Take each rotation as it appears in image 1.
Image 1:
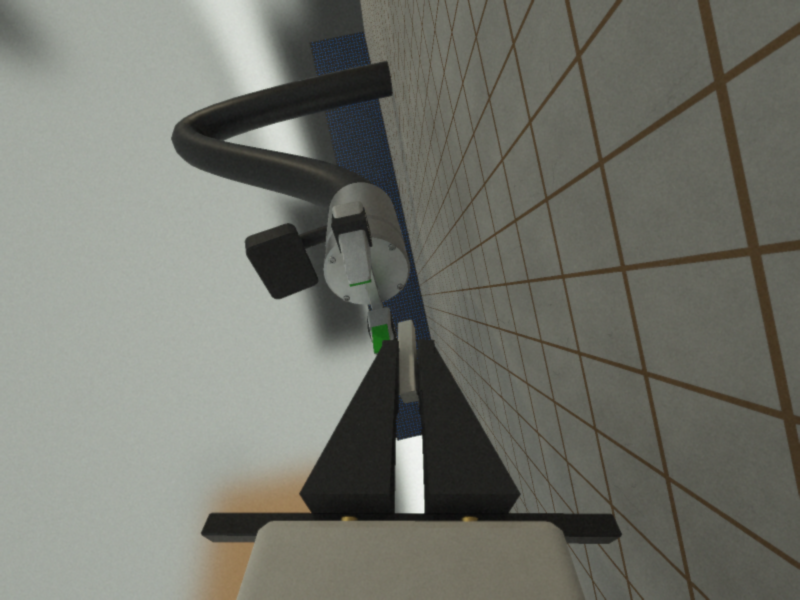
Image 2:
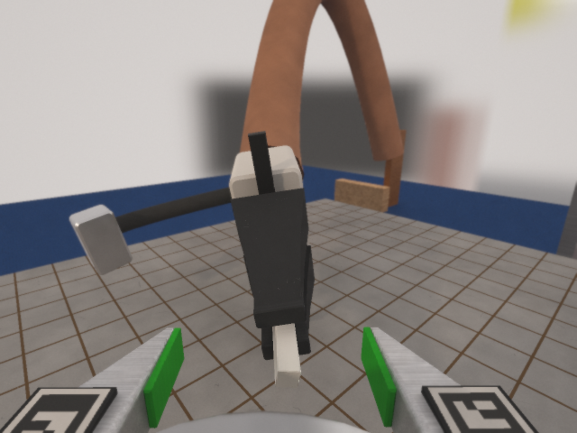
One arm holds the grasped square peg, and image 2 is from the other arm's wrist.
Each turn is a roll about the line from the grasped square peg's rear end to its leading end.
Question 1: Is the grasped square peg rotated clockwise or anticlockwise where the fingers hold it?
Anticlockwise
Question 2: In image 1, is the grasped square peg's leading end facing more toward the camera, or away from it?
Away
